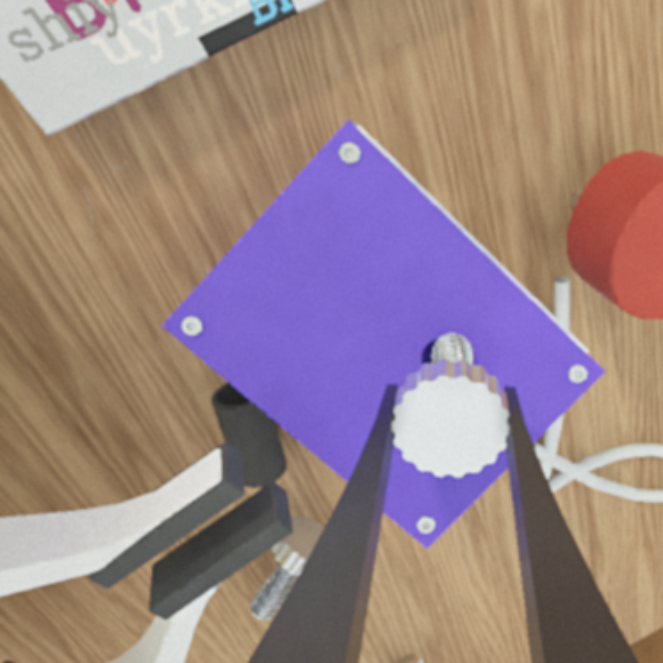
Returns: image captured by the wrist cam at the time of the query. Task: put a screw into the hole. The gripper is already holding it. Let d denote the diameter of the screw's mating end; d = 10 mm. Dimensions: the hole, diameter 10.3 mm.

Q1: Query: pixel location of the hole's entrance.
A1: (441, 358)
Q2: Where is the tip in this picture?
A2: (452, 350)
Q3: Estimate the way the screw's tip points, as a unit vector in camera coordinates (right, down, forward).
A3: [-0.01, -0.42, 0.91]
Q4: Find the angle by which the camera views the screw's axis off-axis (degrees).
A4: 26
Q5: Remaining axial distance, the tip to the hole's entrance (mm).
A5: Can't tell exactly from nearly end-on: probably 0 to 12 mm. A side view would settle it.
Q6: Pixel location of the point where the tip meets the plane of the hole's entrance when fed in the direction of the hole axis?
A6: (452, 349)
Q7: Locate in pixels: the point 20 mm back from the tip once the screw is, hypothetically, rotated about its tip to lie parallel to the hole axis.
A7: (456, 369)
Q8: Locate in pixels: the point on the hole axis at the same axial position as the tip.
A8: (441, 359)
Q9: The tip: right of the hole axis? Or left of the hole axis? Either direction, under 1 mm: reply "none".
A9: Right
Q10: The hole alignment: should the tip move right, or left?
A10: Left
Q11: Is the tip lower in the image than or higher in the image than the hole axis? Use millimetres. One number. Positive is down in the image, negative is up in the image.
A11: -2.3
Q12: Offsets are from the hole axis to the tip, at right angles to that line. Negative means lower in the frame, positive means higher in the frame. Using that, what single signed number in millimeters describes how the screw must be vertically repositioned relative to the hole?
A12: -2.3 mm
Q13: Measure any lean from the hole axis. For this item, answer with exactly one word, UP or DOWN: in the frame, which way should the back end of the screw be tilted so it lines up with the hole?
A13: UP
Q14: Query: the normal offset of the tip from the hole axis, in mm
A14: 3.6
